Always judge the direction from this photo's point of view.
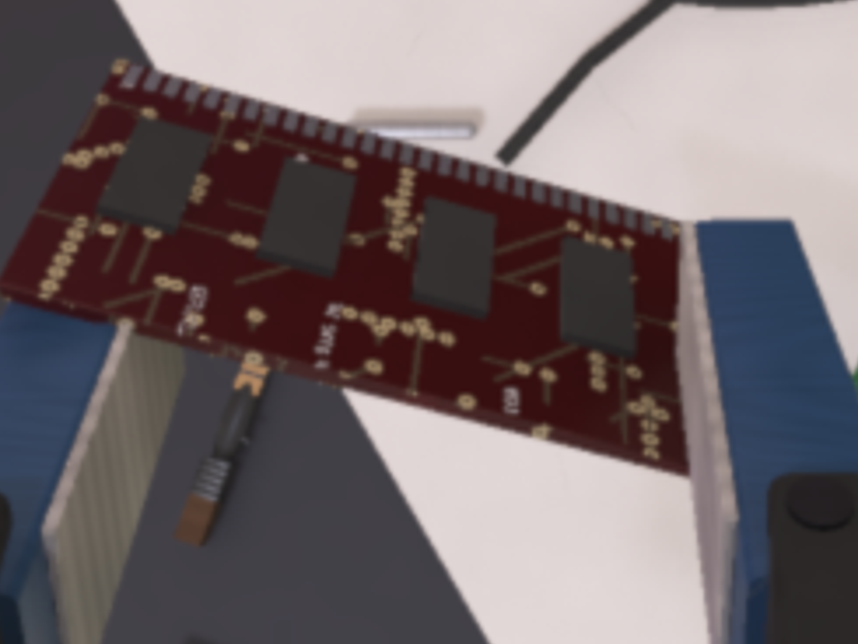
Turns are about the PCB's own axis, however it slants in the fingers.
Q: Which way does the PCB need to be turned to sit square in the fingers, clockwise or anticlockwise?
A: anticlockwise
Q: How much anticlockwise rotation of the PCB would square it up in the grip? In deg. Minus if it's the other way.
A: 19
